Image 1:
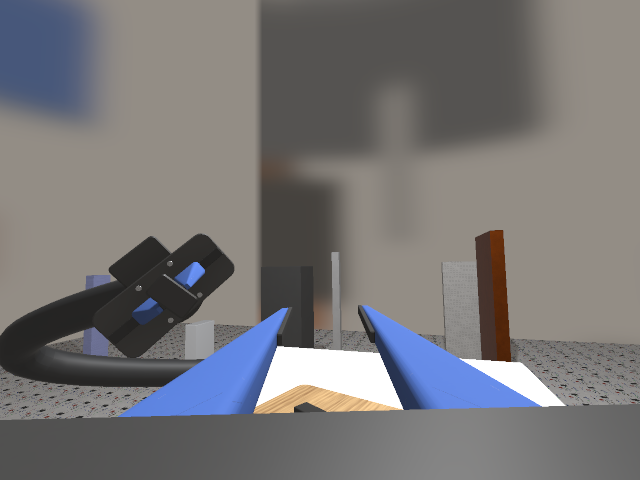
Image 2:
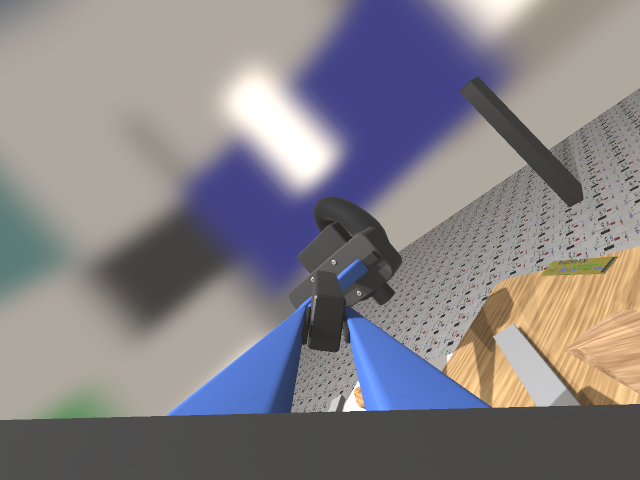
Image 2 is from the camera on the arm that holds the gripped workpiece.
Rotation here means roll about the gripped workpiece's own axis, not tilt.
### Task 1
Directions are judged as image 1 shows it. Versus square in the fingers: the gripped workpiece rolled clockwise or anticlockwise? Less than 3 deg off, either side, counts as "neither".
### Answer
Anticlockwise

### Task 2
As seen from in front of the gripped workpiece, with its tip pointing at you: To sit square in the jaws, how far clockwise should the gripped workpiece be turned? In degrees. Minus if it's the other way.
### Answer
9

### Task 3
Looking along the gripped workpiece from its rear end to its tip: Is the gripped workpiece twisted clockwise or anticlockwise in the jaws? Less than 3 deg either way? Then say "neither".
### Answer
Clockwise
